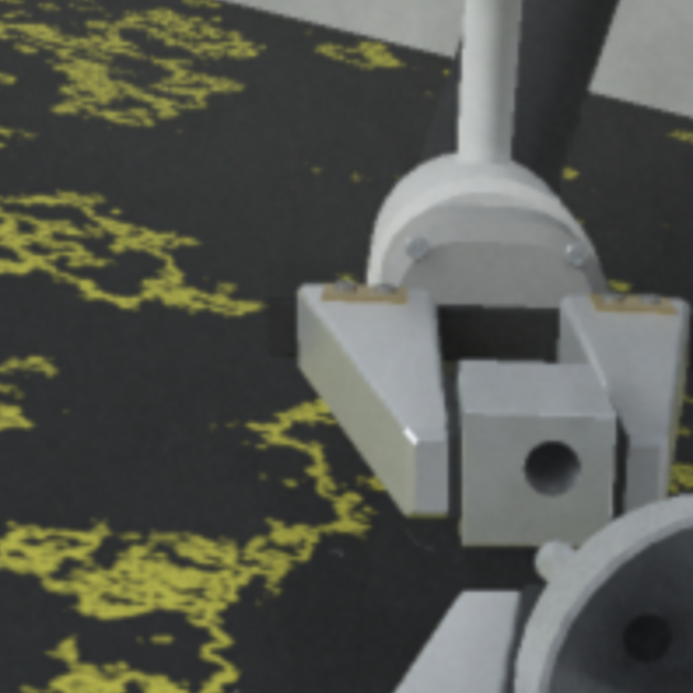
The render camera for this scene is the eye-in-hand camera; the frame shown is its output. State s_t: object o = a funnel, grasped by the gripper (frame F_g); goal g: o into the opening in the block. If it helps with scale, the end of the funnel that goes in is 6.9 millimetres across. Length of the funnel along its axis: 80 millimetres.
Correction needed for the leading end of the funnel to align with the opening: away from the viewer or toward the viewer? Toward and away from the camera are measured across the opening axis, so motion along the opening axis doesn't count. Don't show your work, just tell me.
toward
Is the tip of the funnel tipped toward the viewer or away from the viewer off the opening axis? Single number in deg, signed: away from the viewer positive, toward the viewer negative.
6.7
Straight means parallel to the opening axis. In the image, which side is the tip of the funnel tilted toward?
Left
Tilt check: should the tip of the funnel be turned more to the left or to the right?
right
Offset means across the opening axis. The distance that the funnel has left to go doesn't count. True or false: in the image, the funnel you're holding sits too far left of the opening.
True
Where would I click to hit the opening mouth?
x=552, y=468
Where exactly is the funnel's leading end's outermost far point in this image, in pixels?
x=561, y=581
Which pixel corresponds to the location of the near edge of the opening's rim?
x=546, y=441
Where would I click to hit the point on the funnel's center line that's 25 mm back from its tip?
x=597, y=596
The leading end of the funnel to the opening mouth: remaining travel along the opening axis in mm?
25 mm
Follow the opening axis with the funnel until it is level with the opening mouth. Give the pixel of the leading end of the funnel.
x=544, y=507
